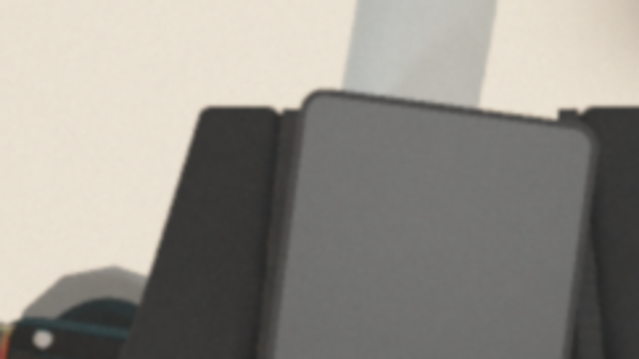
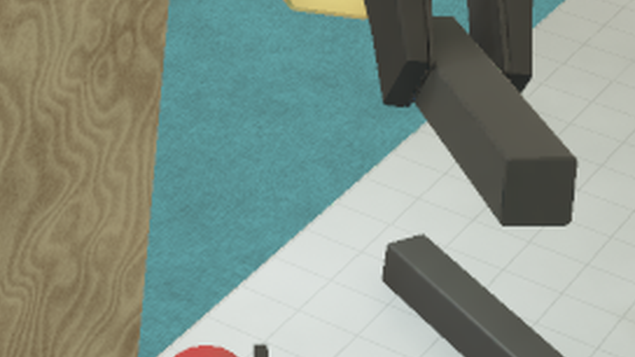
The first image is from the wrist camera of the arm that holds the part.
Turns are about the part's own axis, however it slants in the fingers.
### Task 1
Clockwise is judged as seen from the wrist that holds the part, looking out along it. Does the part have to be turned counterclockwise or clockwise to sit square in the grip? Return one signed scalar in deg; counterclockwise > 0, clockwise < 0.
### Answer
8
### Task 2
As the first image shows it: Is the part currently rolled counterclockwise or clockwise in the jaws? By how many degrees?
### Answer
8 deg clockwise
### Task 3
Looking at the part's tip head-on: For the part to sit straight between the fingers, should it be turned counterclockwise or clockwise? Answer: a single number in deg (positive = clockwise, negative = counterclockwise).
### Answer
8
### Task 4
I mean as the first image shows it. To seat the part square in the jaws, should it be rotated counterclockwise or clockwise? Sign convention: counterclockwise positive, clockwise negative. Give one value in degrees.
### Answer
8
